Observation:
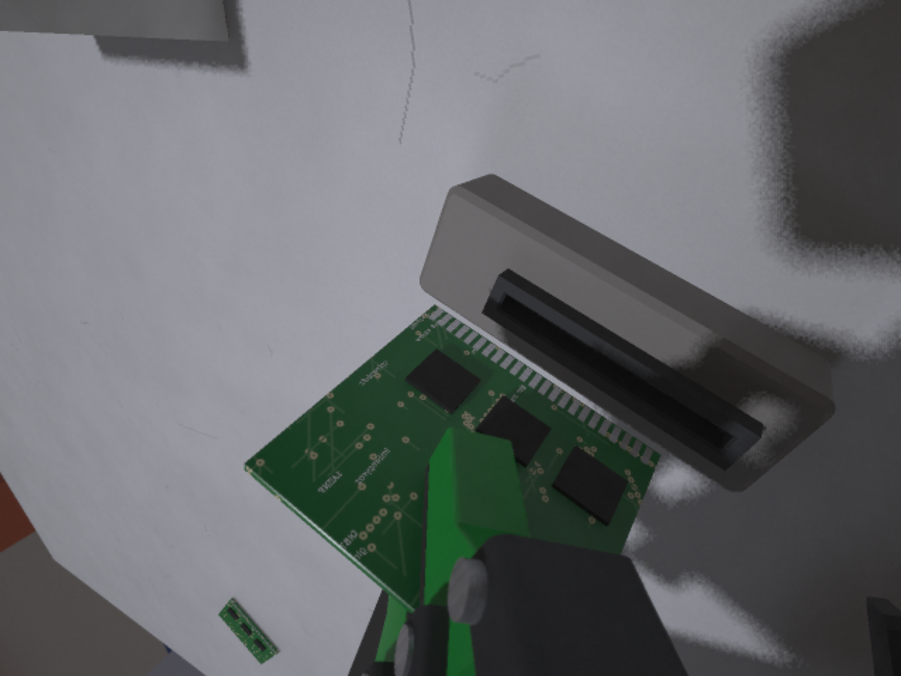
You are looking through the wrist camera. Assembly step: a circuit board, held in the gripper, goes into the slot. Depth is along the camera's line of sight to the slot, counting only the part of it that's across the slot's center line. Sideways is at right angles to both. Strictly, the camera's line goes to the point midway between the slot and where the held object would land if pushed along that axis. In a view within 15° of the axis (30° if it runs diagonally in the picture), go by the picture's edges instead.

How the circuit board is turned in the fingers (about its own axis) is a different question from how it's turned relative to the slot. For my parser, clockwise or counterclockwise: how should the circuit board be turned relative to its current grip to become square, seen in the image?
clockwise
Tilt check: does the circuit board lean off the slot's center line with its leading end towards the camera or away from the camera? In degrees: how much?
9° towards
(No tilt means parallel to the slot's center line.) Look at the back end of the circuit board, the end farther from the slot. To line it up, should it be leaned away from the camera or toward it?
Toward it
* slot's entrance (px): [606, 368]
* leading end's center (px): [539, 376]
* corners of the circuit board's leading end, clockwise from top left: [437, 304], [658, 452], [653, 457], [435, 310]
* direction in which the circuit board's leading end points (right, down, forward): [0.55, -0.52, 0.66]
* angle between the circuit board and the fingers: 33°
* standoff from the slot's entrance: 14 mm
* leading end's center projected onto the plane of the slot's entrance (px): [566, 344]
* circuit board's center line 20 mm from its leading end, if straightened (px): [488, 438]
